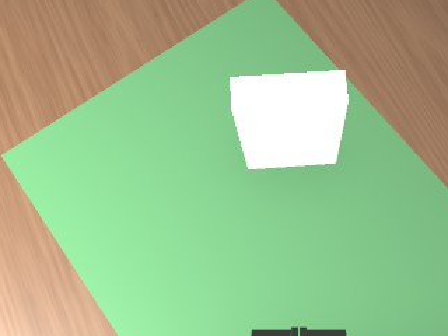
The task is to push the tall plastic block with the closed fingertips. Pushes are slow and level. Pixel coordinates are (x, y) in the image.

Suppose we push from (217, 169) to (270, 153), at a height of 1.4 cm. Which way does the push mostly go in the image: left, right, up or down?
right

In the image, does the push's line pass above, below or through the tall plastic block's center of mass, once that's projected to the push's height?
Through it

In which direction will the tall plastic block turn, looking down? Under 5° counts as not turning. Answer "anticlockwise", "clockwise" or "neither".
neither
